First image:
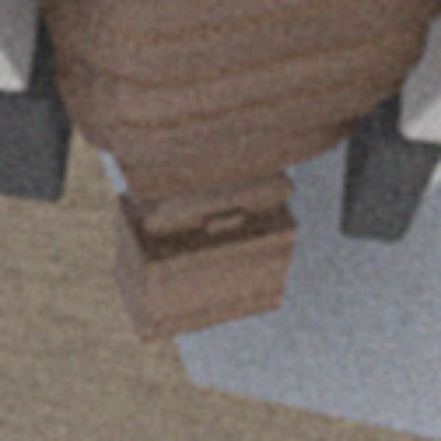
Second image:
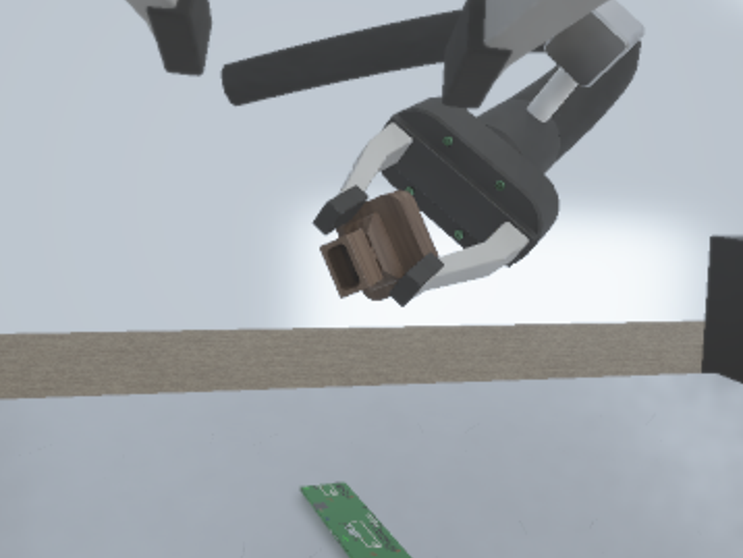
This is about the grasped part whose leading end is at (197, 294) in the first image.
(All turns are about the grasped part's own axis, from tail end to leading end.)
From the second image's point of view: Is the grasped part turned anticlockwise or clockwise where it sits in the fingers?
Clockwise

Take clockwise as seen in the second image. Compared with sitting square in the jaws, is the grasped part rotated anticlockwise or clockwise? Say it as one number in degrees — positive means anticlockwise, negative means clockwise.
-26

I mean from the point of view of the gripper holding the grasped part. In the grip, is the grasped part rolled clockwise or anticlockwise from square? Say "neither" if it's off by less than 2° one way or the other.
Anticlockwise
